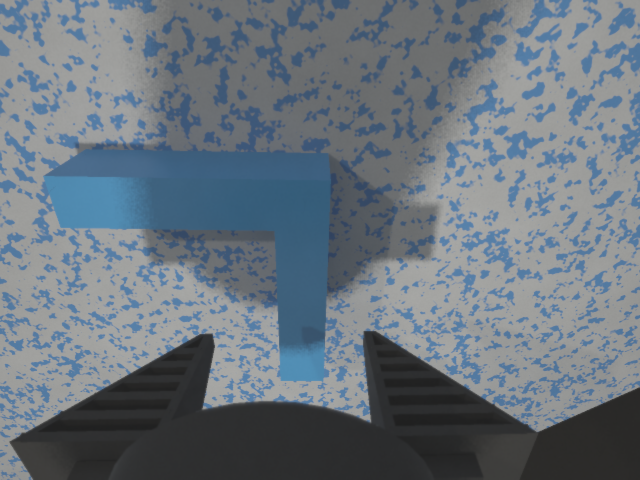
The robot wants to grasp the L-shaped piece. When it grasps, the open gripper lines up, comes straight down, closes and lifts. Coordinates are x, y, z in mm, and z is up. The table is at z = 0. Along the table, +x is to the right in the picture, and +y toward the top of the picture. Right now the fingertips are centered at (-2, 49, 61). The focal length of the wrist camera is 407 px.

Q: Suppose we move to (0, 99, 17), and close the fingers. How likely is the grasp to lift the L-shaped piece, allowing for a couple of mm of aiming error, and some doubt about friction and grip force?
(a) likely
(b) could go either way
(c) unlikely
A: c
